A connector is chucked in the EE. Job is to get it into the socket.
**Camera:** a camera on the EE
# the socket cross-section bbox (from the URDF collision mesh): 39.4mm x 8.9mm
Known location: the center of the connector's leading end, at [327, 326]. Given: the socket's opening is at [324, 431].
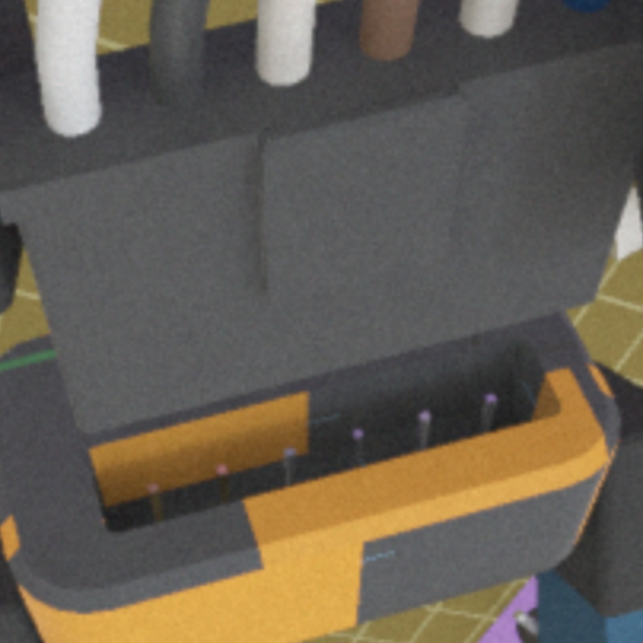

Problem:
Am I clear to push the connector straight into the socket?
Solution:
Yes. It's lined up and straight, so slide it straight in.
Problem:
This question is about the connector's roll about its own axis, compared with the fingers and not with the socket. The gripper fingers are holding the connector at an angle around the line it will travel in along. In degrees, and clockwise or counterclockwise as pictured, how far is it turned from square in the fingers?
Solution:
19 degrees, counterclockwise
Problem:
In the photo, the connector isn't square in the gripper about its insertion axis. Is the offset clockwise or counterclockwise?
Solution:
Counterclockwise
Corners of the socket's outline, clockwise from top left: [84, 450], [525, 334], [566, 413], [107, 536]
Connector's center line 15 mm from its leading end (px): [331, 155]
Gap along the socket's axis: 12.5 mm
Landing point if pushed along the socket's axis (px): [324, 431]
